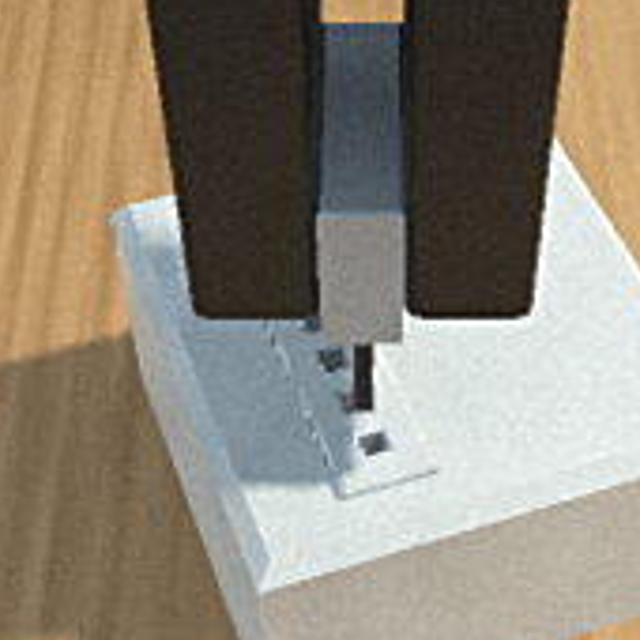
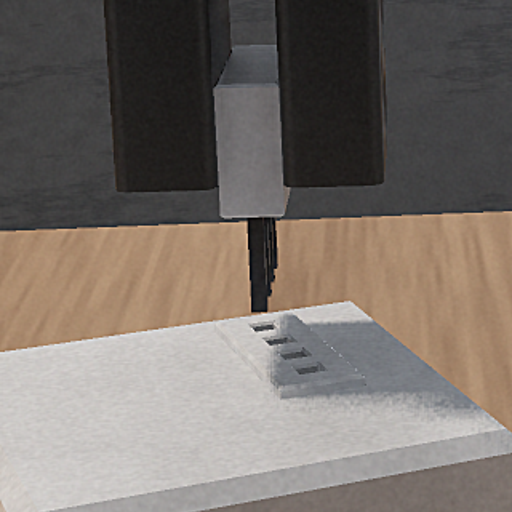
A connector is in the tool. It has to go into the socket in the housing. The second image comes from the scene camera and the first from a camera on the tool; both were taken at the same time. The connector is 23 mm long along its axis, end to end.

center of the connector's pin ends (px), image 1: (365, 337)
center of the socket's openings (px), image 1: (343, 378)
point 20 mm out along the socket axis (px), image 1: (339, 205)
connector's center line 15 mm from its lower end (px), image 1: (363, 201)
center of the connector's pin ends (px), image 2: (265, 287)
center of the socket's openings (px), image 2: (286, 346)
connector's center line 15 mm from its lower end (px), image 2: (258, 144)
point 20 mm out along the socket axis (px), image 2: (277, 156)
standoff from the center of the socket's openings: 0.006 m
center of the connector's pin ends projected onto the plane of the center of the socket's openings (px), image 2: (268, 344)
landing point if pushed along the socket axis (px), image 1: (365, 385)
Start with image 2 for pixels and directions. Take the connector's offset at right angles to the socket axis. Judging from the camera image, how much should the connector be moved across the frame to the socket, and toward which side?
2 mm toward the right
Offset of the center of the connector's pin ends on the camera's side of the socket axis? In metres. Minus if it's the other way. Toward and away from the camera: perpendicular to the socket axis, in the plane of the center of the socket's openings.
-0.001
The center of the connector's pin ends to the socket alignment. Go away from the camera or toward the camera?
toward
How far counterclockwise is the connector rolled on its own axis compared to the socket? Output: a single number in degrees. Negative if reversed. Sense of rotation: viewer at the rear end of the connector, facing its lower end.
-20.4
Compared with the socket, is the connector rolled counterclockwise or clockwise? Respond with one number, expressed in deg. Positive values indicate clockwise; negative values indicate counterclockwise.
20.4
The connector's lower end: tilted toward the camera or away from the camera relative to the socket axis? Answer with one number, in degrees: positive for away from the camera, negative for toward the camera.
-0.1
